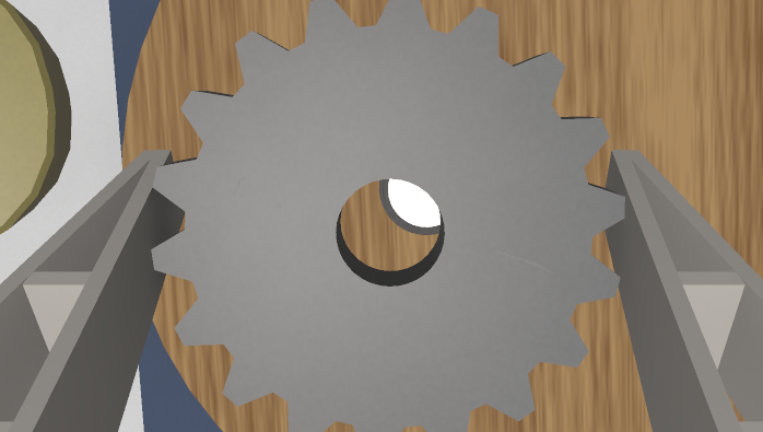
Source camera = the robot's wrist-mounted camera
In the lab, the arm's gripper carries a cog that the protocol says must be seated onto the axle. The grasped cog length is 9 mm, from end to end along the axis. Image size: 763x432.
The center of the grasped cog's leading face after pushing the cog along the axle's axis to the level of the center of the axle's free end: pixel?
[390, 220]
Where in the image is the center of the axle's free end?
[426, 189]
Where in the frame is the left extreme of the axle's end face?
[388, 189]
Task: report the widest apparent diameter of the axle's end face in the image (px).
77
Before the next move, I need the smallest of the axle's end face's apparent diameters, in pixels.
76
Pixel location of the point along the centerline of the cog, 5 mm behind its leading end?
[390, 227]
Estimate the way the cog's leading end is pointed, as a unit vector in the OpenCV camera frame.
[-0.03, -0.14, 0.99]
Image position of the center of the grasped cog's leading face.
[390, 221]
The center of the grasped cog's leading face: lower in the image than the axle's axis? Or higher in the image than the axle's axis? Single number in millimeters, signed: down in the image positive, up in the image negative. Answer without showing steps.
4
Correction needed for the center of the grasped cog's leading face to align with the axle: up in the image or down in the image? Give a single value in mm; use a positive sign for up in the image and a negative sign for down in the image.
4
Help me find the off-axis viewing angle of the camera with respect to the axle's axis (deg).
5
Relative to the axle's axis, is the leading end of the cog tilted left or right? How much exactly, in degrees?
2° left
